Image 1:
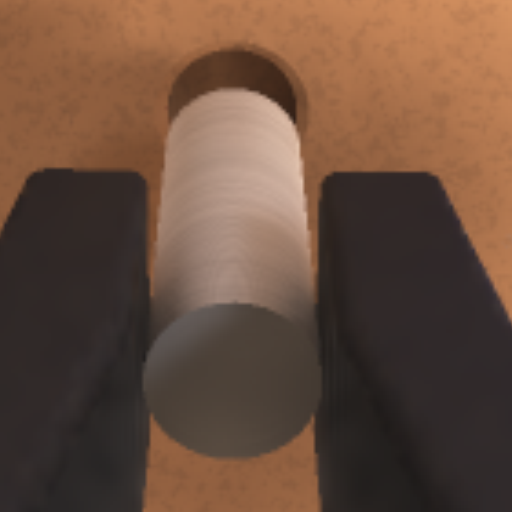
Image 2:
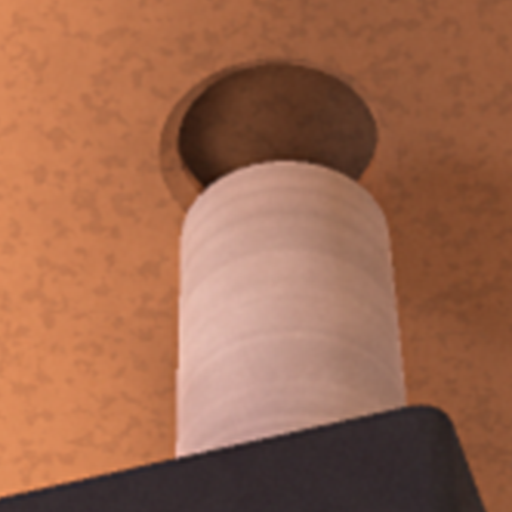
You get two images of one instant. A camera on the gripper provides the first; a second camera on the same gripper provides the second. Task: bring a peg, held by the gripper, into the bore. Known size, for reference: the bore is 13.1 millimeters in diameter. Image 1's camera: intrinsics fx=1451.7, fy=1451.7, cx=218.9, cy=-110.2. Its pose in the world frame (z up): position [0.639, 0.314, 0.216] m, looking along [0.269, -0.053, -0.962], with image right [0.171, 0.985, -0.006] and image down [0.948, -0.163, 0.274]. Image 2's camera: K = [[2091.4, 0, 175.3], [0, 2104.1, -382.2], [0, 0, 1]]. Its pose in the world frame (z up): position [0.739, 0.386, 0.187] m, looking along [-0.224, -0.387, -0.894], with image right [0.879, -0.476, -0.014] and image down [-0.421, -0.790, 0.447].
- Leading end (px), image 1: (232, 150)
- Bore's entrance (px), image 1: (232, 113)
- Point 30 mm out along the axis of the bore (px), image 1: (232, 270)
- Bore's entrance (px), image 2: (278, 154)
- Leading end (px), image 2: (284, 243)
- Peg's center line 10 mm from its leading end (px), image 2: (290, 369)
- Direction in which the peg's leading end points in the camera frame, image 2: [0.02, -0.45, 0.89]
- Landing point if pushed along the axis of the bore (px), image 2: (280, 153)
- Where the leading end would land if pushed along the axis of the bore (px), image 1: (232, 114)

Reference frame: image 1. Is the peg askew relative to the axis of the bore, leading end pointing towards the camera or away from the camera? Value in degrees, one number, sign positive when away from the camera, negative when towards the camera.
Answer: 0
